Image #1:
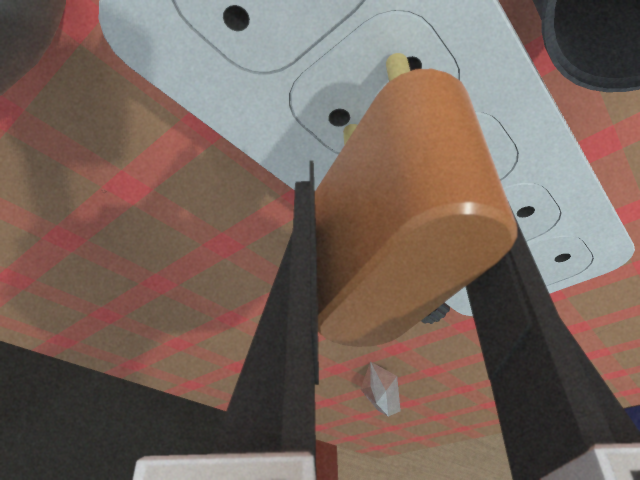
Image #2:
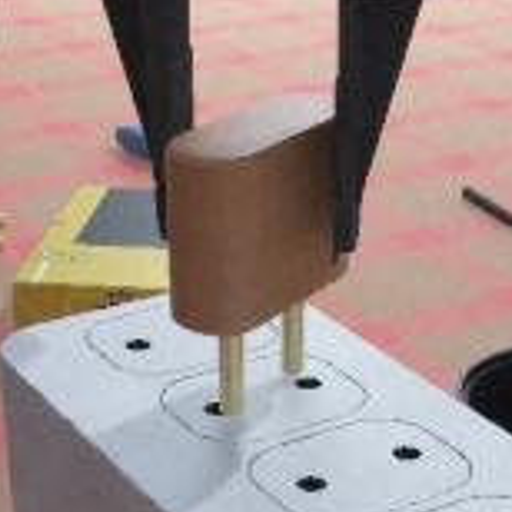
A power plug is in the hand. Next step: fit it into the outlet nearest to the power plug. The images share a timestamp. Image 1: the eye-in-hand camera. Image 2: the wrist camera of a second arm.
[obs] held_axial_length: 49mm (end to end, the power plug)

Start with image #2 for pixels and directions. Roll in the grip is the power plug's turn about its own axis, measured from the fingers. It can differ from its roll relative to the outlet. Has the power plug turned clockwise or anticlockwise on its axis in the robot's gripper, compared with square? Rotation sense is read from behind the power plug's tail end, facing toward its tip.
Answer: Clockwise

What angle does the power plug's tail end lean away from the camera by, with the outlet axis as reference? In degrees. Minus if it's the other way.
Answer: 0

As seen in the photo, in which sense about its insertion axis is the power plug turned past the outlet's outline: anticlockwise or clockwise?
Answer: anticlockwise

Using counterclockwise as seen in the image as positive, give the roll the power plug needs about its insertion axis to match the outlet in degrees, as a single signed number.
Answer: -24

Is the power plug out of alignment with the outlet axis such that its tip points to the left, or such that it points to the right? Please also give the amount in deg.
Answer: 0 degrees
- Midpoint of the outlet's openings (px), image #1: (372, 93)
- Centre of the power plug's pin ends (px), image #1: (372, 98)
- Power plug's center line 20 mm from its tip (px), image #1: (382, 161)
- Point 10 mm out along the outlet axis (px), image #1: (377, 122)
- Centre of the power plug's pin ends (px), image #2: (263, 390)
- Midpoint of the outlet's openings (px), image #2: (263, 395)
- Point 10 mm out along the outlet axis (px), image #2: (263, 345)
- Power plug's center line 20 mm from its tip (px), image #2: (262, 288)
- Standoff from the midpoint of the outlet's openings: 1.2 mm
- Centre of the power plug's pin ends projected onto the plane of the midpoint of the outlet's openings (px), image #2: (263, 396)
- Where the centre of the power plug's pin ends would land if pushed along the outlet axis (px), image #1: (372, 94)

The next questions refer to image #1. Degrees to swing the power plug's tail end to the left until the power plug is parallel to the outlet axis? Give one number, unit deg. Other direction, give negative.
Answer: 0
